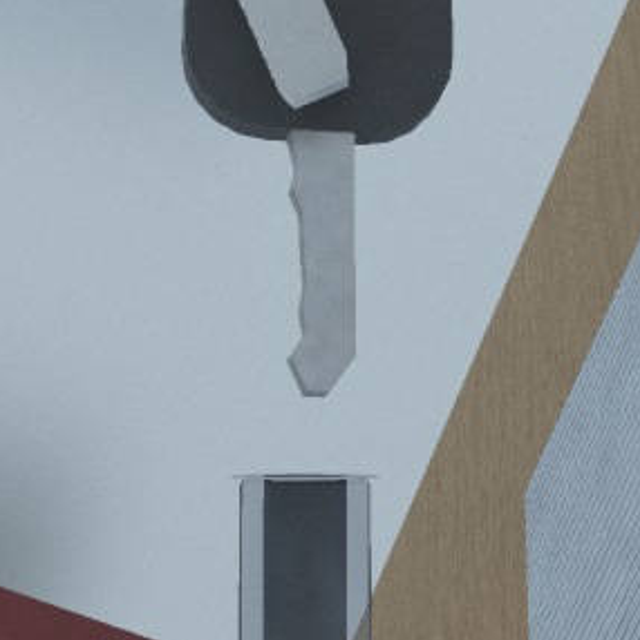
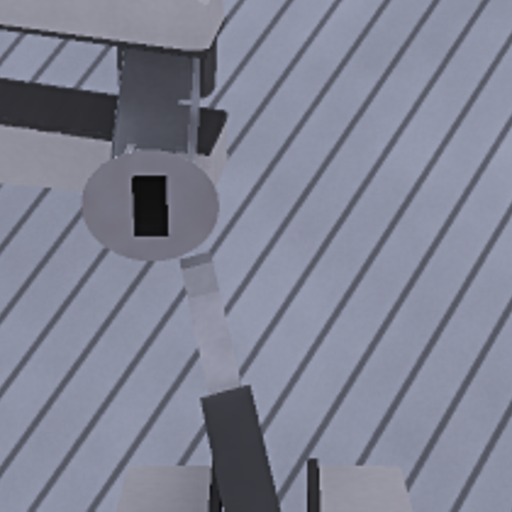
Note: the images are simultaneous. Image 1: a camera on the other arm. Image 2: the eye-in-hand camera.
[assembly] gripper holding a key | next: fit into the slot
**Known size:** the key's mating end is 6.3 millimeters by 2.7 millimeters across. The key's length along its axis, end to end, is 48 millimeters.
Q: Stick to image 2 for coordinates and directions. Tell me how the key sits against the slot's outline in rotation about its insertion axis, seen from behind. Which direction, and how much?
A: Counterclockwise, 9 degrees

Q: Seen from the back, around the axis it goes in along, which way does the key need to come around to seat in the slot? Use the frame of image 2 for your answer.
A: Clockwise

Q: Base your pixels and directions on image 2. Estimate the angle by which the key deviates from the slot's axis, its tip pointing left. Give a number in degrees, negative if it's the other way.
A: 11

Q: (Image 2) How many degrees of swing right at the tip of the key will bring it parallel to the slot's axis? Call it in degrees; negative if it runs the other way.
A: 11

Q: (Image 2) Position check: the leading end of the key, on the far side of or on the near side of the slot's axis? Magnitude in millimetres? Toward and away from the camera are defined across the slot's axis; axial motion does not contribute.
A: Far side, 0.5 mm

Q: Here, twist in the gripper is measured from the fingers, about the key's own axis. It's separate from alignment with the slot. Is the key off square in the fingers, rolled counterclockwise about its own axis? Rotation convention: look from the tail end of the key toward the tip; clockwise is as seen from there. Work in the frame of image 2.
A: Yes
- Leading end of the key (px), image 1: [316, 394]
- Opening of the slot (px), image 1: [305, 476]
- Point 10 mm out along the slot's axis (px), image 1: [305, 351]
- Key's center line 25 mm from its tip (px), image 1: [317, 114]
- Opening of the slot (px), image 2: [150, 206]
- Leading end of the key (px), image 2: [196, 263]
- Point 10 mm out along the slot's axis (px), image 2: [143, 282]
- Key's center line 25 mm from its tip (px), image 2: [246, 484]
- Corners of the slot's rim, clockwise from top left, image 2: [131, 175], [166, 175], [168, 235], [134, 236]
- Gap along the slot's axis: 6.5 mm
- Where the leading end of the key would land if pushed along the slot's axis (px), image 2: [199, 214]
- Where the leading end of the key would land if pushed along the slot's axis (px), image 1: [316, 474]

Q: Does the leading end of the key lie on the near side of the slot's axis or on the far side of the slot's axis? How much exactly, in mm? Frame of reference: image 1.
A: Far side, 4.4 mm

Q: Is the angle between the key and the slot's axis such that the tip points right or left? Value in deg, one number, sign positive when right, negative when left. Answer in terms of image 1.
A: 0
